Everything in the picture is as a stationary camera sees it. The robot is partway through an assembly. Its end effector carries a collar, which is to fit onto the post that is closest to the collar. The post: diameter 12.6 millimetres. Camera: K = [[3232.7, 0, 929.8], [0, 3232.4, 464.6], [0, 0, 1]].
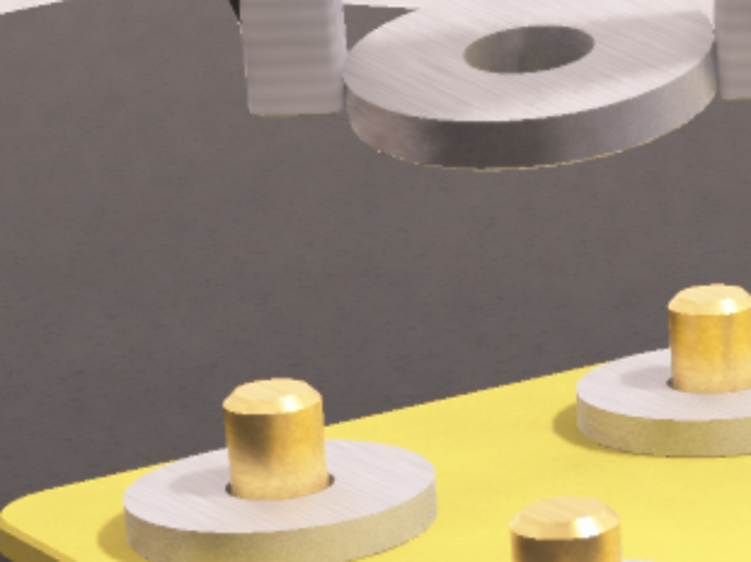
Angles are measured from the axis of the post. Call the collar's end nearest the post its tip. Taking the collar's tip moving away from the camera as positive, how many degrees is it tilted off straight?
11°

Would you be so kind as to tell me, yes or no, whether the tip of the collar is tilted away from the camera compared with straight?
Yes

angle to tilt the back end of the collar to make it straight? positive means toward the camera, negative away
-11°

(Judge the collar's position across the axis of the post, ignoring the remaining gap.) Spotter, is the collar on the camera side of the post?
Yes

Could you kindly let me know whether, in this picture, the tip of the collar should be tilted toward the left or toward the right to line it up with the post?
The tip should be tilted toward the left.

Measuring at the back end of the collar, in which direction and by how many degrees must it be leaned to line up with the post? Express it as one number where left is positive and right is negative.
-3°

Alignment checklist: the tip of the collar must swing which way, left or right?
left
